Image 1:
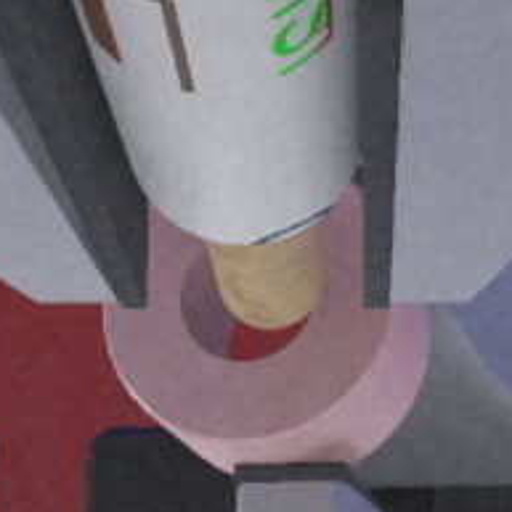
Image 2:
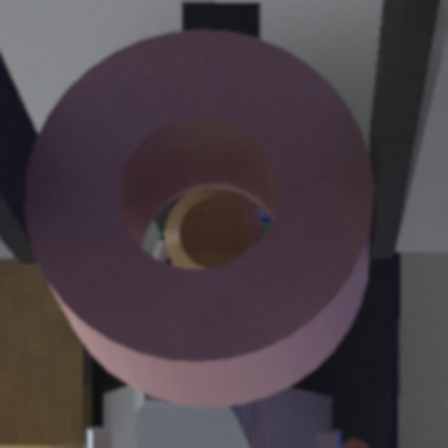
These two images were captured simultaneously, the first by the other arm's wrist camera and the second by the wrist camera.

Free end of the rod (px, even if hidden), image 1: [271, 282]
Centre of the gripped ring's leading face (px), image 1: [247, 294]
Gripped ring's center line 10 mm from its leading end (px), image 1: [284, 339]
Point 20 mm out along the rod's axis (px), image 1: [284, 358]
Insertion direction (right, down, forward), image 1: [0.00, -0.11, -0.99]
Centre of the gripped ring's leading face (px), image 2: [212, 255]
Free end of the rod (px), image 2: [214, 234]
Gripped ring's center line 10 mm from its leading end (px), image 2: [200, 203]
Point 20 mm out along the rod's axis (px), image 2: [205, 188]
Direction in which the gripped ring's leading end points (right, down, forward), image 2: [0.03, 0.16, 0.99]
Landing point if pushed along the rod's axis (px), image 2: [213, 260]
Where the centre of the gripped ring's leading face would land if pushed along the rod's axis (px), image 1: [244, 283]

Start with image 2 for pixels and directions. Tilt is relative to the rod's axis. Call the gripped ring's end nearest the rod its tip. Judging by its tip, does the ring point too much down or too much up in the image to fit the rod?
down

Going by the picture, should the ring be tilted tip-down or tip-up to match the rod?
tip-up

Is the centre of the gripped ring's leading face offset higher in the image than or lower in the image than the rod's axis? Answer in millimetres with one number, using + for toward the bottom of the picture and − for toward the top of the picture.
1.9

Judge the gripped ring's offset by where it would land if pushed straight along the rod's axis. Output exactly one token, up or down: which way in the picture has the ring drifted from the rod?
down
